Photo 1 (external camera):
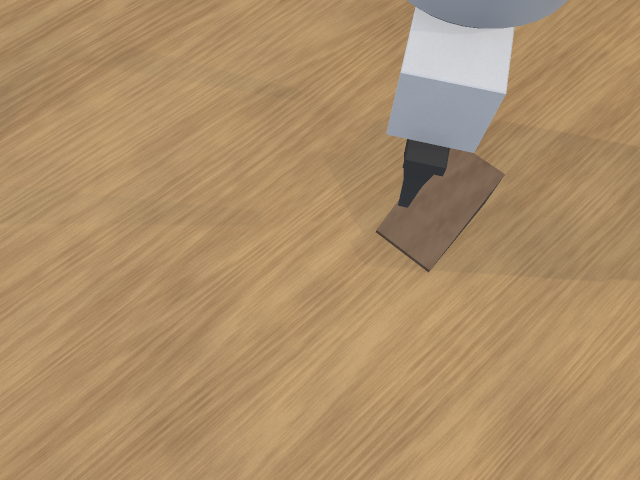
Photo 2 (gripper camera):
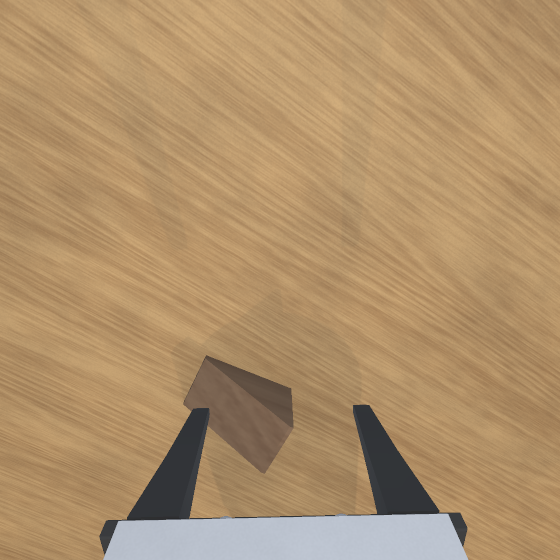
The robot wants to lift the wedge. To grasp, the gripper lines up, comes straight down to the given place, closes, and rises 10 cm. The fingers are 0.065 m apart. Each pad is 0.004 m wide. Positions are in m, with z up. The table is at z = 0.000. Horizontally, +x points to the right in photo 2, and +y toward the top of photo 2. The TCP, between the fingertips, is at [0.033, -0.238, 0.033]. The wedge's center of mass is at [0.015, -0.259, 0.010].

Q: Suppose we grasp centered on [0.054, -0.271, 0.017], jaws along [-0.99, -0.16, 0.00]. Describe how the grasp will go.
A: A finger hits the wedge on the way in.
